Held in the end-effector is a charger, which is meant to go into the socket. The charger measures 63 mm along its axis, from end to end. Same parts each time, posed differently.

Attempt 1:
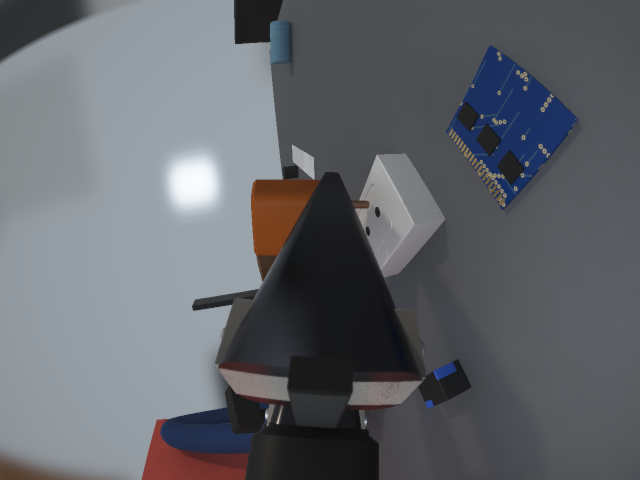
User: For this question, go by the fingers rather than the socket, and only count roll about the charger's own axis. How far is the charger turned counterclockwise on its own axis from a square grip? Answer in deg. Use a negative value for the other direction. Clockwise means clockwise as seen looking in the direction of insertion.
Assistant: 0

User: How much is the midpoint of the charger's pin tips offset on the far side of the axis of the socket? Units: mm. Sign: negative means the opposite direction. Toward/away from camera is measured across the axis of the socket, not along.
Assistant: 3
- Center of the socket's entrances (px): (372, 222)
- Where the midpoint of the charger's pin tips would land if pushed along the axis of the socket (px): (369, 217)

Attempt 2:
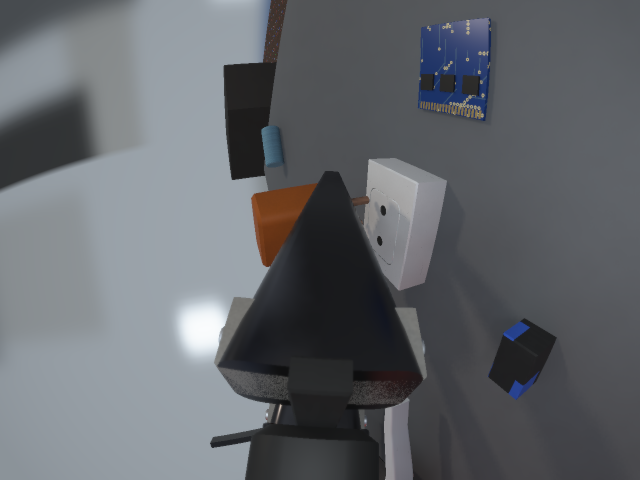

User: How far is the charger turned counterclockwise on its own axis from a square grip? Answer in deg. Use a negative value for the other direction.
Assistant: -10

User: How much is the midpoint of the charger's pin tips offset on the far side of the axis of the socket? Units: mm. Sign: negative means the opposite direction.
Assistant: 11
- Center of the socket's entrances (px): (381, 226)
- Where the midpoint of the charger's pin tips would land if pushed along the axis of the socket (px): (369, 211)

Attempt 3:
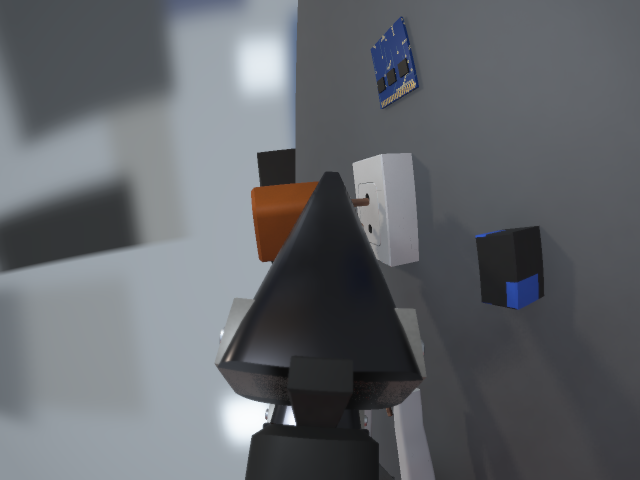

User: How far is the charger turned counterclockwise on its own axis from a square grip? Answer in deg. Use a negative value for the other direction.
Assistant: -6

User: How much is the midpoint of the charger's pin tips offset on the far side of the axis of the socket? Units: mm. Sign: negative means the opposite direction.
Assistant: -7
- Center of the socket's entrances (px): (368, 213)
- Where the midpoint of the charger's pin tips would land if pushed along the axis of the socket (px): (373, 213)

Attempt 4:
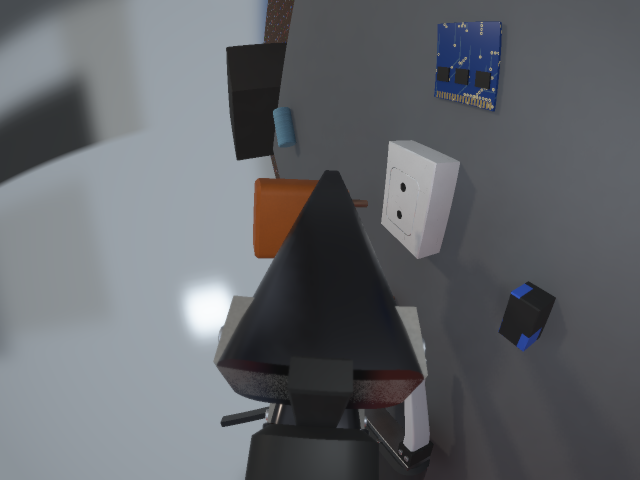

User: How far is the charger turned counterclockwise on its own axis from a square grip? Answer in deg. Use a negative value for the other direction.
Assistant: 15

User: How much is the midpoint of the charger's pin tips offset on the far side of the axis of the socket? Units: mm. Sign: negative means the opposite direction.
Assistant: 2
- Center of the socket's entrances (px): (401, 201)
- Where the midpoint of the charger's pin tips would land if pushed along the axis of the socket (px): (401, 212)

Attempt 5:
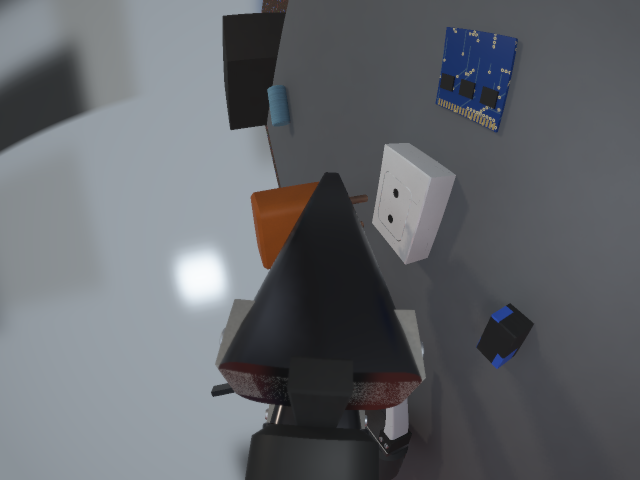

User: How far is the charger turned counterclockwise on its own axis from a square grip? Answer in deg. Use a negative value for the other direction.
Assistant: 0

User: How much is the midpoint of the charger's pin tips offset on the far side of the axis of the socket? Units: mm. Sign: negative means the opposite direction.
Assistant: 0
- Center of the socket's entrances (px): (393, 206)
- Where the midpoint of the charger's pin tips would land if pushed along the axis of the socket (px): (393, 206)

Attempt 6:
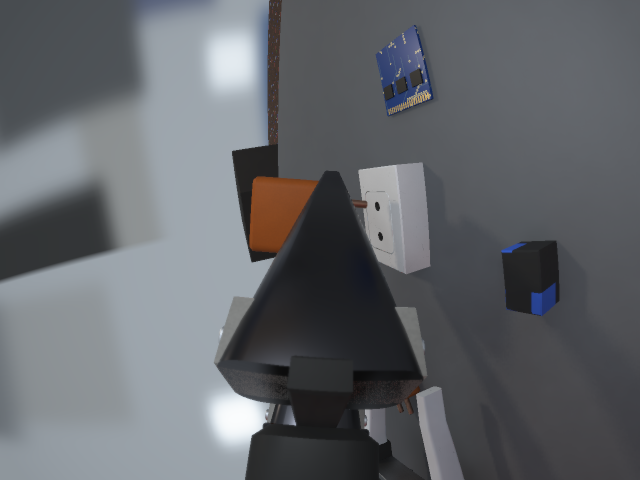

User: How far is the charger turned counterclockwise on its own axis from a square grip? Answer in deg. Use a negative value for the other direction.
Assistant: 29

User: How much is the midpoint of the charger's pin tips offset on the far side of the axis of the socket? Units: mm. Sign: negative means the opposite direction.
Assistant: -8
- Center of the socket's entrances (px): (379, 221)
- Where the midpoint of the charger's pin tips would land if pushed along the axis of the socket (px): (384, 217)

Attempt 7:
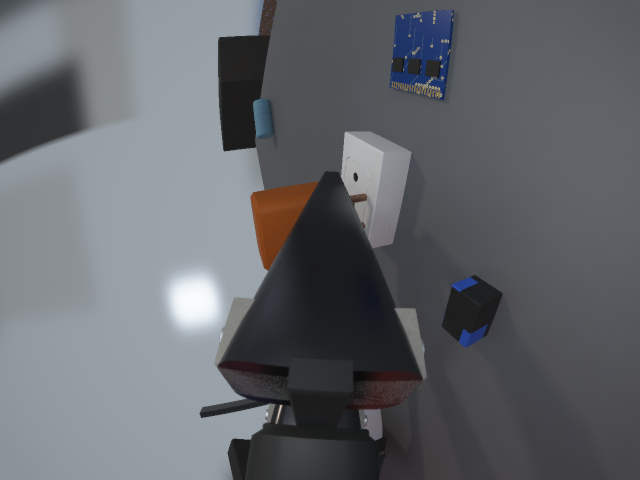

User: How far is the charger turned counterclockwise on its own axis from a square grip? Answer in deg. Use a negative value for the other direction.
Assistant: 7

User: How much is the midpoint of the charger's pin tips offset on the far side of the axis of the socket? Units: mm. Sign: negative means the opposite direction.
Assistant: -11
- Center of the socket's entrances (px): (354, 191)
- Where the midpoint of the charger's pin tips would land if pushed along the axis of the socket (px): (365, 211)

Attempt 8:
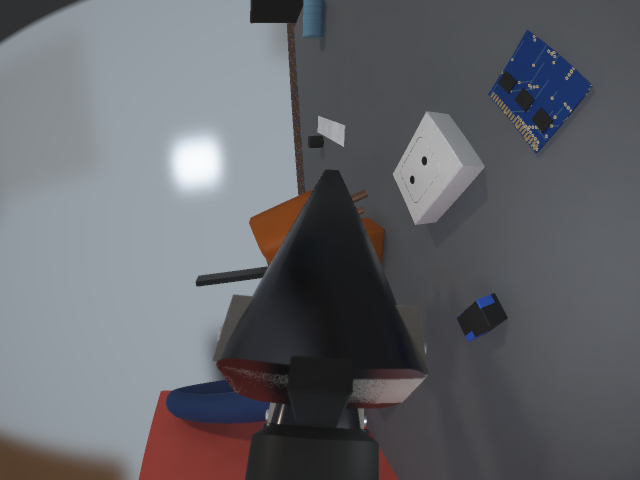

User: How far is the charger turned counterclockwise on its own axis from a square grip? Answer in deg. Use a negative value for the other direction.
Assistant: -23

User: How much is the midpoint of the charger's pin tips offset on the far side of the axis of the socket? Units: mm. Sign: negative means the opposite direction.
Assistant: -3
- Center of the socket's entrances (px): (418, 170)
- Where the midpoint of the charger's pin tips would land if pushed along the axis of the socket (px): (422, 197)
